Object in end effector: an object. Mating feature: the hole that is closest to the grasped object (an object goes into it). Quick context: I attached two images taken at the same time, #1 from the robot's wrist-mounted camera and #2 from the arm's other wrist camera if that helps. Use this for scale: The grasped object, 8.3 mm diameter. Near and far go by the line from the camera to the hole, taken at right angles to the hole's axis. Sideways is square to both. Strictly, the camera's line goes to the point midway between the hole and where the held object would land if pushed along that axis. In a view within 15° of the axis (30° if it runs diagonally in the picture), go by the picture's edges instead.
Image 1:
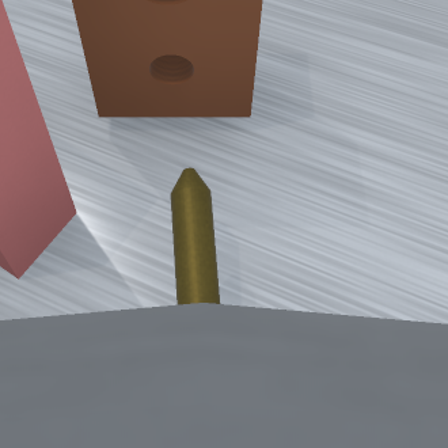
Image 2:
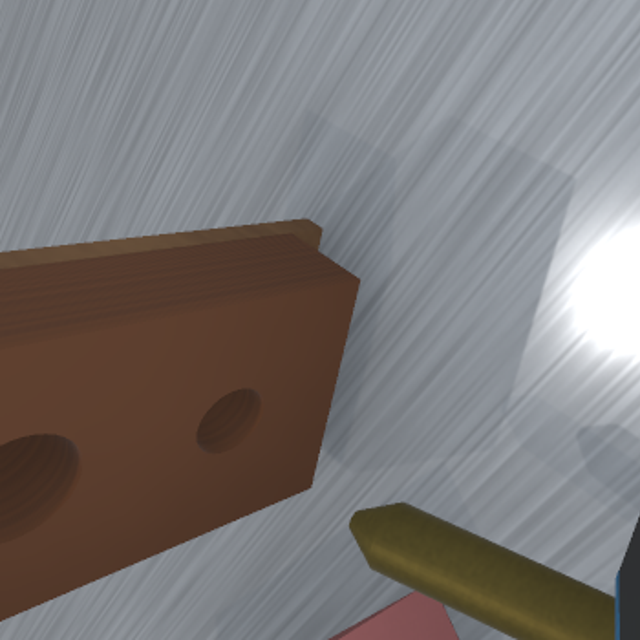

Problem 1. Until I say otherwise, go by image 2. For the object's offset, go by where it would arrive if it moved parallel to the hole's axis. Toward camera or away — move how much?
5 mm away from the camera.
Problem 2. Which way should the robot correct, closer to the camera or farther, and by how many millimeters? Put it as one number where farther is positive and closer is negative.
+5 mm
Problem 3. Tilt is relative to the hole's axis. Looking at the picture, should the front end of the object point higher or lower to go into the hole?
higher
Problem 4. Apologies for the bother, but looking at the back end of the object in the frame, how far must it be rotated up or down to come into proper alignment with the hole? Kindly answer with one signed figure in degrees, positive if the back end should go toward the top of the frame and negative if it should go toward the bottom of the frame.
-14°
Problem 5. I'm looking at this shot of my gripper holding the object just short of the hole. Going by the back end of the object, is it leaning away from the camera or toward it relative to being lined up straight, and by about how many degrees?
Away from the camera, 7°
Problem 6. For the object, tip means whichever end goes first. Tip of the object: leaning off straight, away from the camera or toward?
Toward
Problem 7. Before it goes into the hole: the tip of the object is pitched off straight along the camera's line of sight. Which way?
Toward the lens
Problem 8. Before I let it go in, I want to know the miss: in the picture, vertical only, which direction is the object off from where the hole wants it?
Up
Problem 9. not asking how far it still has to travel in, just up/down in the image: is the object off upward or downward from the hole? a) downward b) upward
b
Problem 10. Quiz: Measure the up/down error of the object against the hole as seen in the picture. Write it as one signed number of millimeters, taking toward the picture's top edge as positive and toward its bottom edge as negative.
+1 mm
